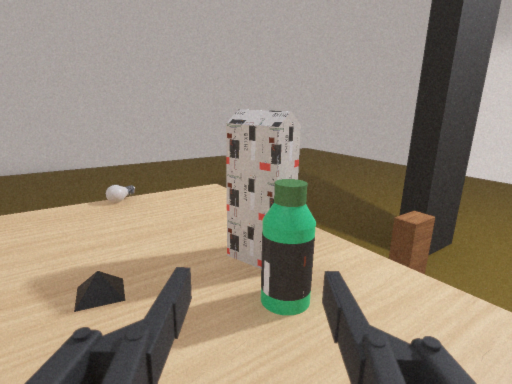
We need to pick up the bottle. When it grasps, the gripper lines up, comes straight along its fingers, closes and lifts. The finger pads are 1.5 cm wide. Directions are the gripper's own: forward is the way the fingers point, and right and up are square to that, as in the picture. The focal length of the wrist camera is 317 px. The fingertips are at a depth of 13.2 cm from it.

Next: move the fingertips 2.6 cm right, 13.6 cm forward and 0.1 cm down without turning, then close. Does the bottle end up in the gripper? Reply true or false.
false

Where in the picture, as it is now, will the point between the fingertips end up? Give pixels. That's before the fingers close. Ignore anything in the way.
(290, 195)
